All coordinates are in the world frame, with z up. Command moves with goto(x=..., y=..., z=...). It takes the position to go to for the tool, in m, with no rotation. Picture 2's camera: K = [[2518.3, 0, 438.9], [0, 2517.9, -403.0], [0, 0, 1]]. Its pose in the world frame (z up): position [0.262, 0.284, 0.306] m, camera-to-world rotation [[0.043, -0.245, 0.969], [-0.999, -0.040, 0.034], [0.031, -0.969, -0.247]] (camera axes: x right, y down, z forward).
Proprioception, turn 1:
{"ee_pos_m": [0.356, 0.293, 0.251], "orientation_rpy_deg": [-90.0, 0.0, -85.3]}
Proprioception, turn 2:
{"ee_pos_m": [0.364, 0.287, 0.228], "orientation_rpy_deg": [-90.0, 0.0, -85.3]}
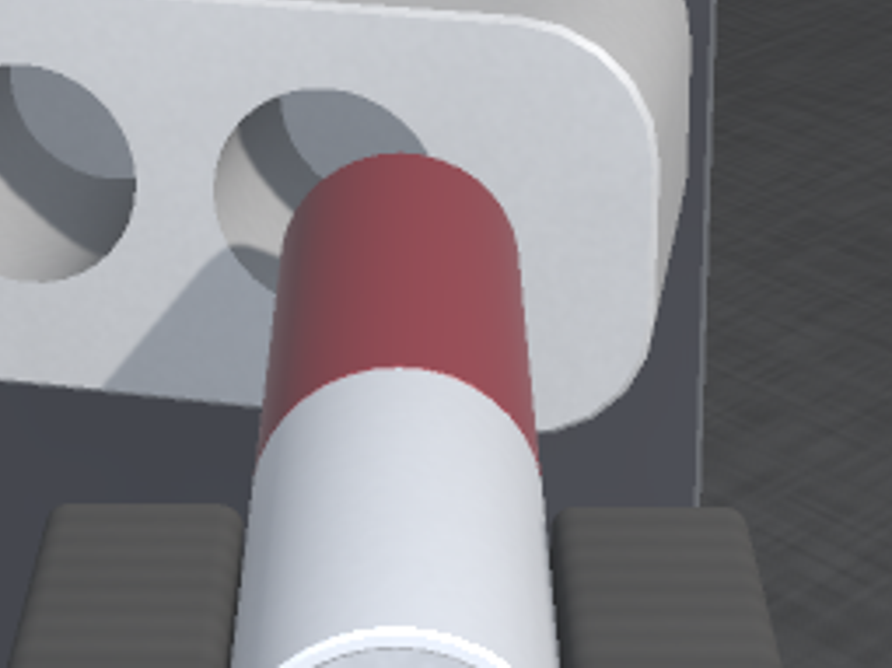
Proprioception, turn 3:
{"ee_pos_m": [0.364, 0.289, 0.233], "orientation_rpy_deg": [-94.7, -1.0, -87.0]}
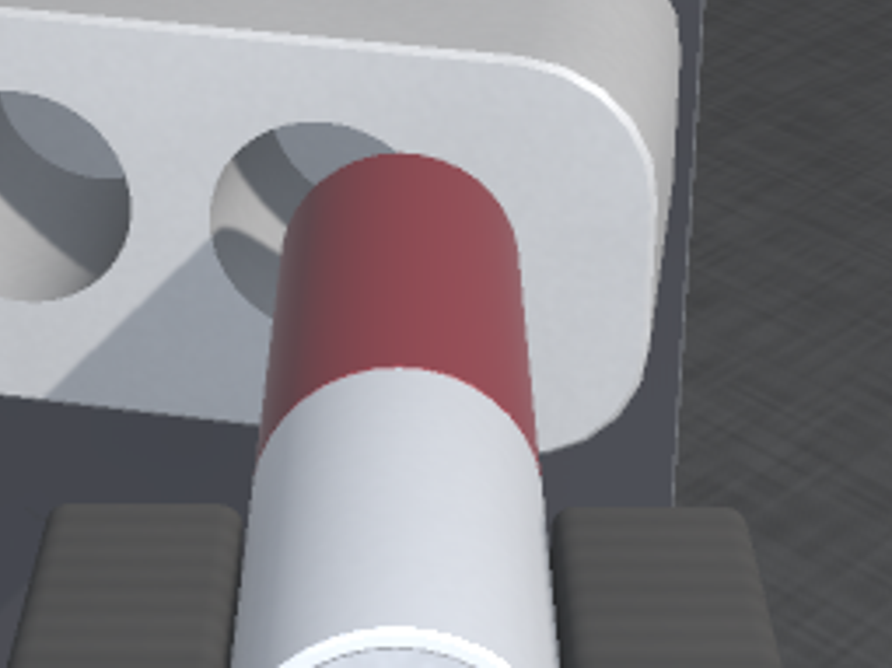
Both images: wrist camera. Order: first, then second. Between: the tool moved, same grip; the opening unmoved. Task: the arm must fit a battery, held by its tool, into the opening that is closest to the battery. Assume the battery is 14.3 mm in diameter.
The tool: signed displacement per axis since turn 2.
[0.000, 0.002, 0.005]
